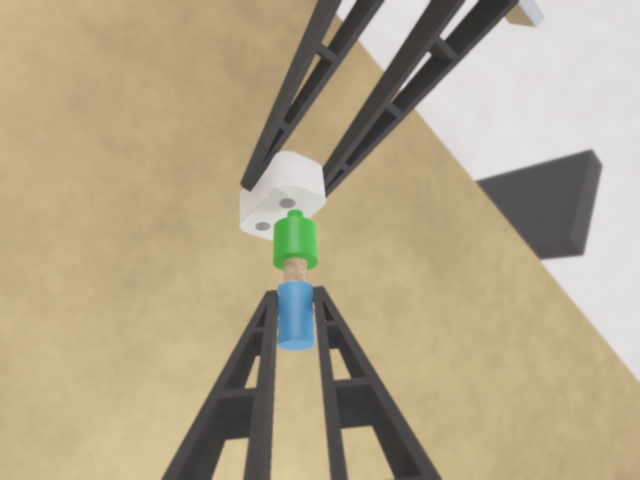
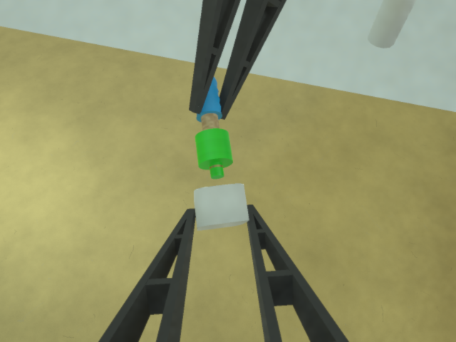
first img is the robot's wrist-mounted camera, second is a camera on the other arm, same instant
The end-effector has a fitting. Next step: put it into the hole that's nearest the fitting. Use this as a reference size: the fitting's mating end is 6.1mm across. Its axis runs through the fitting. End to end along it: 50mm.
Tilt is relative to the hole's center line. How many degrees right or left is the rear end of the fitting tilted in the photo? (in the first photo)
3° left.
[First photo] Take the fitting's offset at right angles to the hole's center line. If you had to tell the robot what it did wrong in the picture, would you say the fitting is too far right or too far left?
I'd say it's too far right.
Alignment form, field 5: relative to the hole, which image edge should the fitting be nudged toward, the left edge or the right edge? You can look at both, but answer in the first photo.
Left edge
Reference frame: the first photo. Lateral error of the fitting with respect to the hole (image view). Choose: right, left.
Right
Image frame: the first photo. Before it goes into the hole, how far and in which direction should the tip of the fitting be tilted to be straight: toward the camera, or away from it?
4° away from the camera
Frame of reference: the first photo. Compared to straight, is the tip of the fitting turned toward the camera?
Yes
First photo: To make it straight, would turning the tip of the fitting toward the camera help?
No
